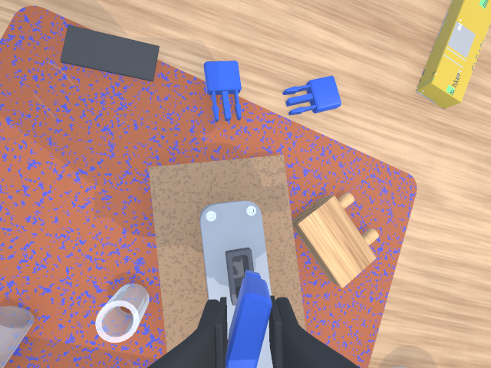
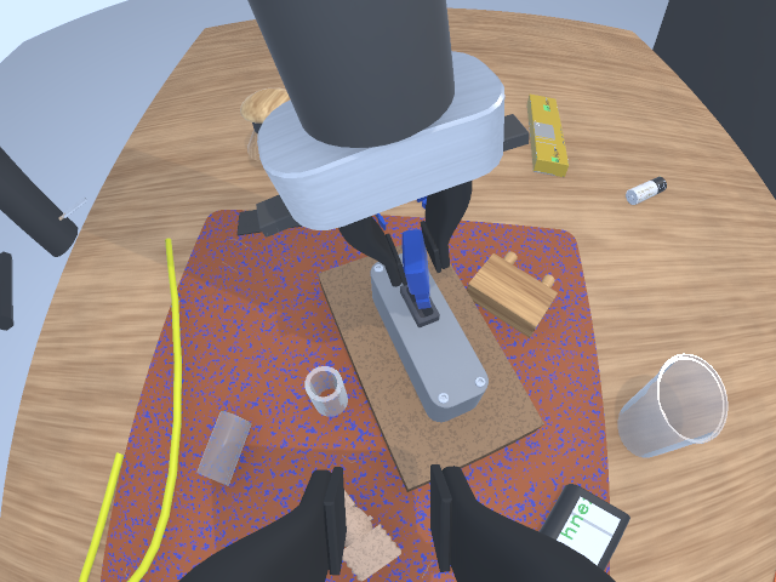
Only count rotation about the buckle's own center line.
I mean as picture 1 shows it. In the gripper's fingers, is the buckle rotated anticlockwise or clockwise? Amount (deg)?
Clockwise, 17 deg
